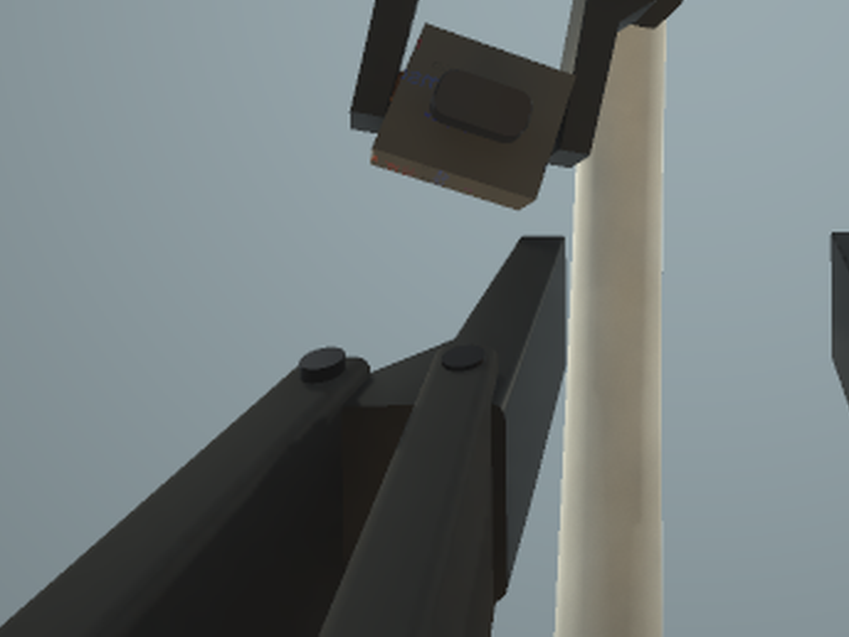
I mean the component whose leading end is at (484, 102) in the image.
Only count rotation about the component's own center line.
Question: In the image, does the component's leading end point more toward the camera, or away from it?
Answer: Toward
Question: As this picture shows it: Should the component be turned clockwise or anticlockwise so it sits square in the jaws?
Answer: Anticlockwise
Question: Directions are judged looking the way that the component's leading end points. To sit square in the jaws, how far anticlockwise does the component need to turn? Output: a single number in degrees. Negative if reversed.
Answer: -7.7
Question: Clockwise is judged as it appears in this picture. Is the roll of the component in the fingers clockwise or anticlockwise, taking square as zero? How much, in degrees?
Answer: Clockwise, 7.7°
